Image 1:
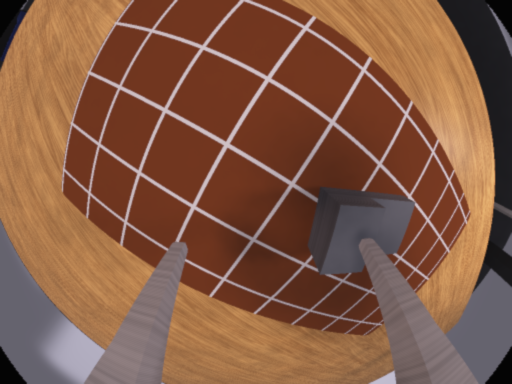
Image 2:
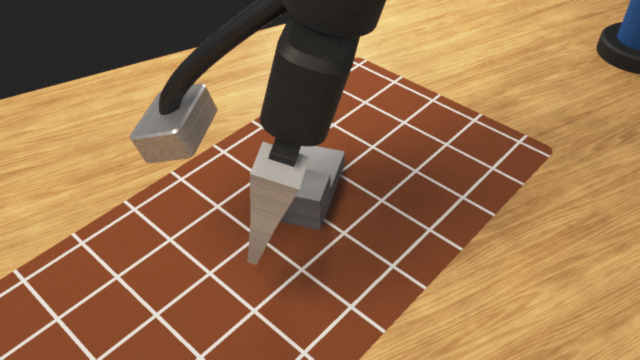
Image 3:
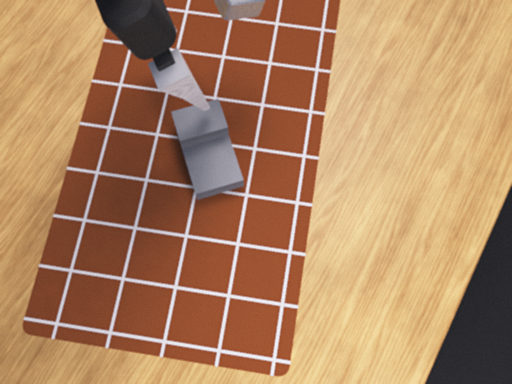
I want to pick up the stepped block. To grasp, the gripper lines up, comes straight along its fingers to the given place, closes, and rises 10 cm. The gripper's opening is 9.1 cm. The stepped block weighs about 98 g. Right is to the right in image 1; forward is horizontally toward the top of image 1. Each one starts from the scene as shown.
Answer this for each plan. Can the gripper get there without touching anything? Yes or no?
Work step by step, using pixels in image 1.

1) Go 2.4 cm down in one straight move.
Path of the gripper's tip: (277, 248) to (273, 225)
Height above the table: 5.0 cm to 2.7 cm
After 1.3 cm, a finger hits the stepped block at (355, 233).
Answer: No

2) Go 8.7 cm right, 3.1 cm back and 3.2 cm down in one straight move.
Path of the gripper's tip: (277, 248) to (375, 249)
Height above the table: 5.0 cm to 1.9 cm
After 8.8 cm, a finger hits the stepped block at (320, 274).
Answer: No

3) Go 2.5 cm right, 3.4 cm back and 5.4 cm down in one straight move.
Path of the gripper's tip: (277, 248) to (298, 244)
Height above the table: 5.0 cm to -0.3 cm
After 1.8 cm, a finger hits the stepped block at (360, 244).
Answer: No
